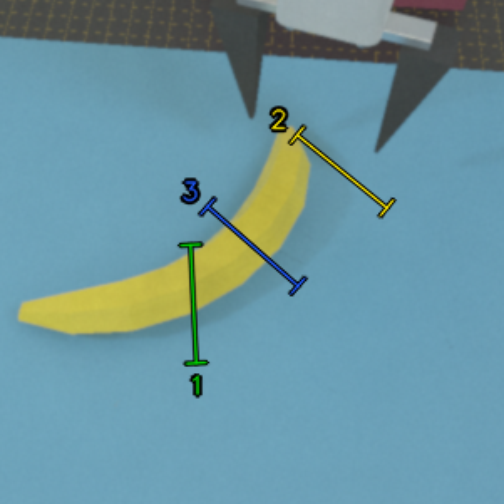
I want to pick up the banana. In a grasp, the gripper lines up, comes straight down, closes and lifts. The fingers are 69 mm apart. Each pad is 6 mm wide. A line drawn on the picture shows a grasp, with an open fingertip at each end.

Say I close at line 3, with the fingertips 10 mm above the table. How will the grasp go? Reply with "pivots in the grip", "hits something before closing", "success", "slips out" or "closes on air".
success
